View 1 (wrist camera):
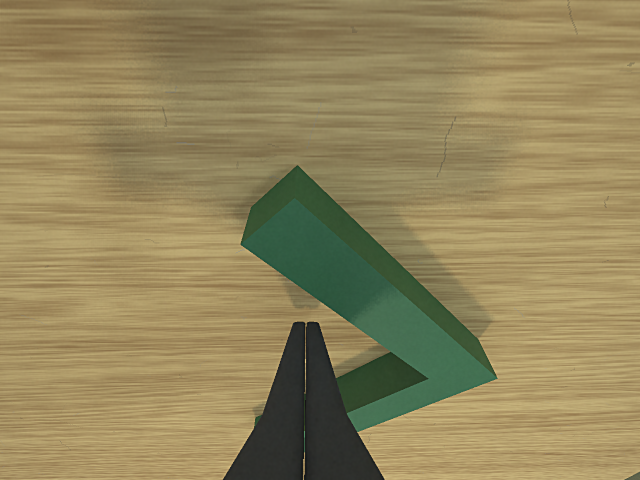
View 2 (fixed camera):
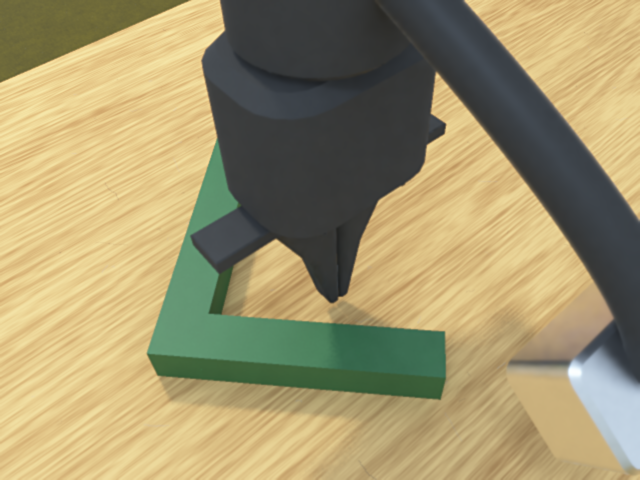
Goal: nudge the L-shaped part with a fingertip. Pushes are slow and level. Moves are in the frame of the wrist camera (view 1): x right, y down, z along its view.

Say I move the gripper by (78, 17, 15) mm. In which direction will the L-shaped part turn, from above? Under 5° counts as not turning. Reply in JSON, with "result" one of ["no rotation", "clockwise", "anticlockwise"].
{"result": "clockwise"}
